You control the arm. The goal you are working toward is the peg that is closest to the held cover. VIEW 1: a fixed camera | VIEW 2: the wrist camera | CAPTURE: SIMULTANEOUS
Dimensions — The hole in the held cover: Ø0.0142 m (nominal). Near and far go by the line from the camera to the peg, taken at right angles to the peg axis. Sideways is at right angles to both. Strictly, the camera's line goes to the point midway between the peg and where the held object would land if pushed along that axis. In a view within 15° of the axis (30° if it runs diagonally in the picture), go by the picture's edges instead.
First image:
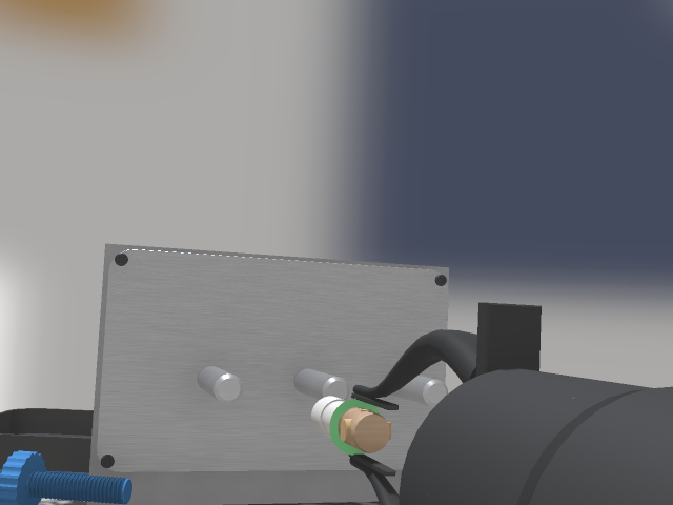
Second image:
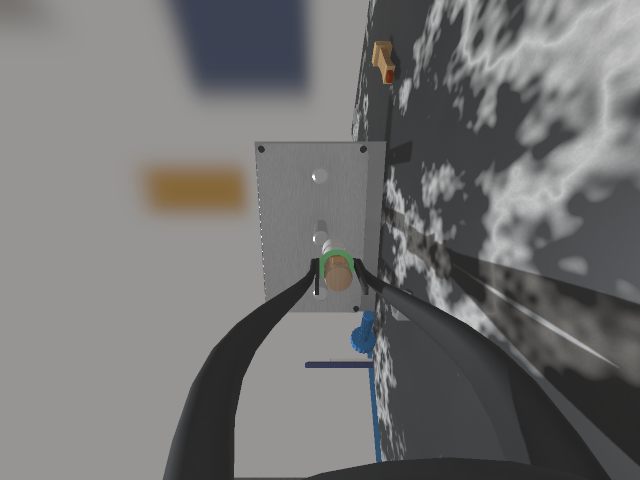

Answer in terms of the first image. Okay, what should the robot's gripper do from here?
Move the held cover 11.2 mm up in the image and 2.1 mm away from the camera. Then guide it straight on.
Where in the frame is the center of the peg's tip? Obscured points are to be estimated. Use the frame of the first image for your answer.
[337, 391]
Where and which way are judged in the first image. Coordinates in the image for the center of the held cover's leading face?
[329, 415]
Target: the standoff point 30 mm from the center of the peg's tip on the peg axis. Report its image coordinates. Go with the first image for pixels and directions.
[358, 398]
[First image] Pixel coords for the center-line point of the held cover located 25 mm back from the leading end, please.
[347, 422]
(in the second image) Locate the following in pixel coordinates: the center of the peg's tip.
[320, 239]
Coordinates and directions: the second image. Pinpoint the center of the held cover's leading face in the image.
[333, 249]
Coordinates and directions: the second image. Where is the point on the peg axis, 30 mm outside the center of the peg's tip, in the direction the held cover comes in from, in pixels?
[321, 250]
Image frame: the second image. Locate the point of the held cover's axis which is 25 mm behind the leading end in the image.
[335, 260]
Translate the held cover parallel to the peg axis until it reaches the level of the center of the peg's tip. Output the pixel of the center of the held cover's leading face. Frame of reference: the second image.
[333, 246]
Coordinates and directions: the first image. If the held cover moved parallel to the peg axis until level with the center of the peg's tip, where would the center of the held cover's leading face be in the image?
[324, 413]
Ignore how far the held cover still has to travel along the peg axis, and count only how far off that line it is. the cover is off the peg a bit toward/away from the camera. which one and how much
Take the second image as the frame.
away, 6.7 mm
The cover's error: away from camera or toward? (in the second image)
Away from the camera.
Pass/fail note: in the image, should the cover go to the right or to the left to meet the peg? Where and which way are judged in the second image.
To the left
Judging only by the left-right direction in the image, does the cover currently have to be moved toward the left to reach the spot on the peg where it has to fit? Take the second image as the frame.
Yes
